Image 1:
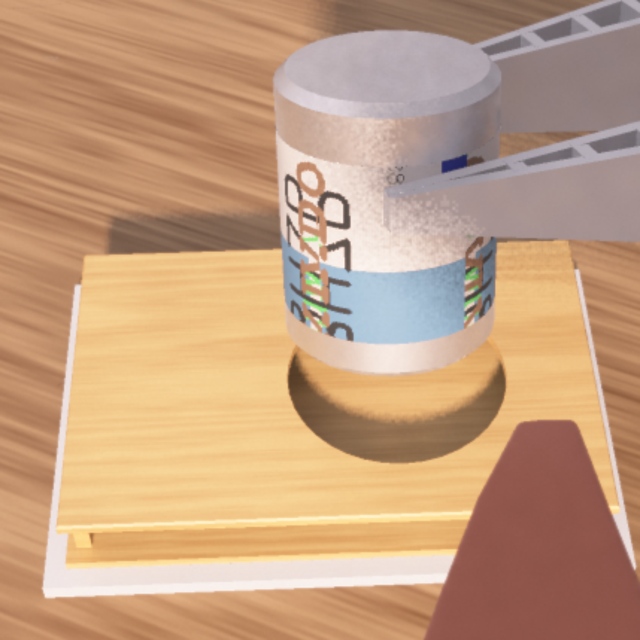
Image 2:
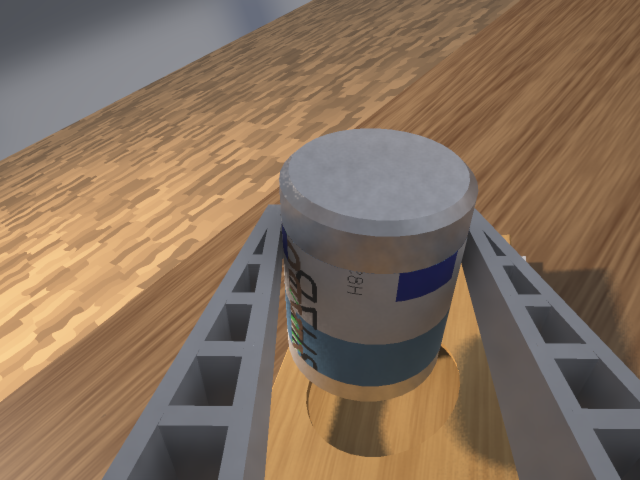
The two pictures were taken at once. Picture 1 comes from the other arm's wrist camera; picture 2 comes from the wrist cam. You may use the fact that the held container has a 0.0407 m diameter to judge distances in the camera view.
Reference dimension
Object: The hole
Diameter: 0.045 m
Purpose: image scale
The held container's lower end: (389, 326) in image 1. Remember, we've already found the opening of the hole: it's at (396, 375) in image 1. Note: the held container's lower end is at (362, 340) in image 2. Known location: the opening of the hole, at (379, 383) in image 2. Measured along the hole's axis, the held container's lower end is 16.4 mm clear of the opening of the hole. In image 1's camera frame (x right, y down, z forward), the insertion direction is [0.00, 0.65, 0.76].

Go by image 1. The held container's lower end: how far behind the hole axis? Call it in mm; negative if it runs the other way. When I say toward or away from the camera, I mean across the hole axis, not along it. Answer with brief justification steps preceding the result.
Image 1: lower end at (389, 326), hole at (396, 375)
Image 2: lower end at (362, 340), hole at (379, 383)
Let g be the gap along the axis, d the offset away from image 1's camera, and s the offset to the right in image 1
s ≈ -1.6 mm
In image 1 it looks 9.5 mm out along the axis: 0.64 g + 0.77 d = 9.5
In image 2 it looks 12.1 mm out along the axis: 0.64 g - 0.4 d - 0.65 s = 12.1
Solving: g = 16.4 mm, d = -1.3 mm
Answer: -1.3
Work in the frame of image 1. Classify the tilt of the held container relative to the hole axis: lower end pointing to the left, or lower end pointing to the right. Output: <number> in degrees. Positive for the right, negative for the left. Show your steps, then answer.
Lower end at (389, 326)
50 mm back along its center line: (387, 86)
If it were straight, that would be at (394, 134)
The difference has a component of 9.0 px to the left
At about 5.71 px/mm, that's 9.0 / 5.71 = 1.6 mm
Its top leans asin(1.6 / 50) = 2° that way, so its lower end points to the right
Answer: 2
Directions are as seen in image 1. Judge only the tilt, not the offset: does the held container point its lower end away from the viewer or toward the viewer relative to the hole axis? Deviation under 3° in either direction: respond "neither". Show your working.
If it were straight, the held container would be seen about 41° from end-on
It's seen about 60° from end-on
Its top leans 60 - 41 = 19° away from the viewer, so its lower end points toward the viewer
Answer: toward
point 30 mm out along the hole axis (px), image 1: (399, 274)
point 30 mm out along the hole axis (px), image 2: (351, 309)
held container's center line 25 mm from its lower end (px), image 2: (368, 272)
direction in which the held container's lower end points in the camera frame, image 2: [0.00, 0.78, 0.62]
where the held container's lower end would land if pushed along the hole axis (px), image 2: (377, 378)
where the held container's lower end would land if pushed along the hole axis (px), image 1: (388, 379)
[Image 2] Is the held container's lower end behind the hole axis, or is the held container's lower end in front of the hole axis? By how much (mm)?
2.1 mm behind
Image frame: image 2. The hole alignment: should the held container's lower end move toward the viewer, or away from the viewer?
toward
